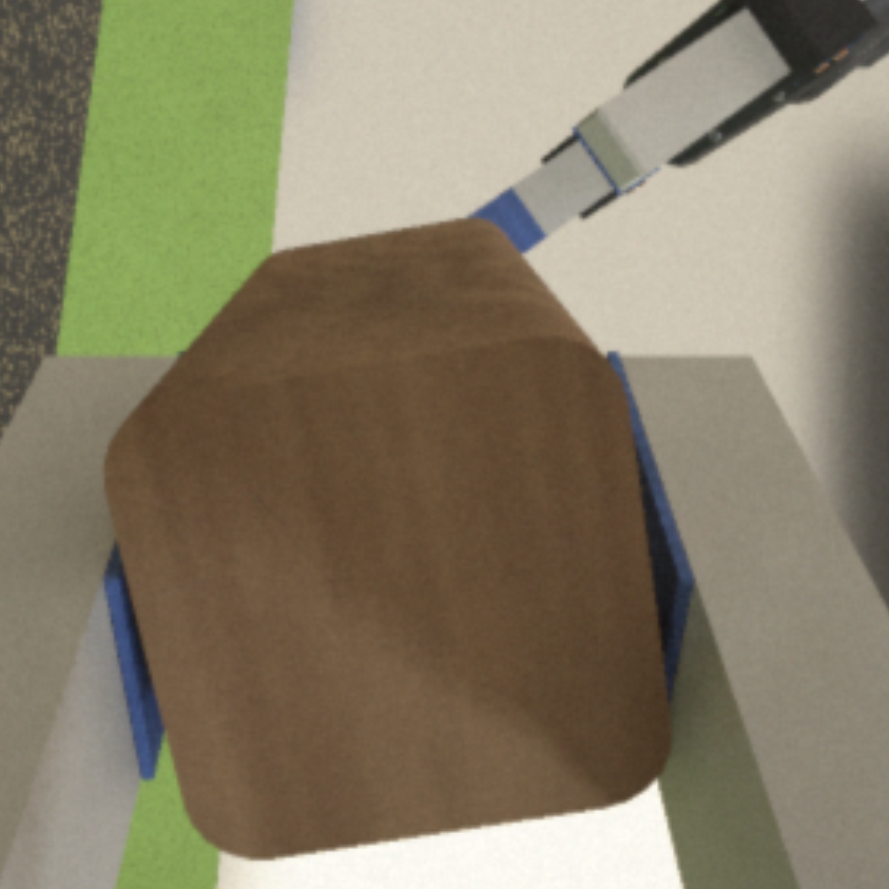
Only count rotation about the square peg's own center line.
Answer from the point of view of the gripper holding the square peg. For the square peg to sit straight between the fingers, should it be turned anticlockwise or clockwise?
clockwise

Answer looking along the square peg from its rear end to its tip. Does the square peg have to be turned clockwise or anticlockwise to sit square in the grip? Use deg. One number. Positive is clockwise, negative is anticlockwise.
9.9

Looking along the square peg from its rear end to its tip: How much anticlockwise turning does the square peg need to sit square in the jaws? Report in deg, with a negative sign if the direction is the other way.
-9.9
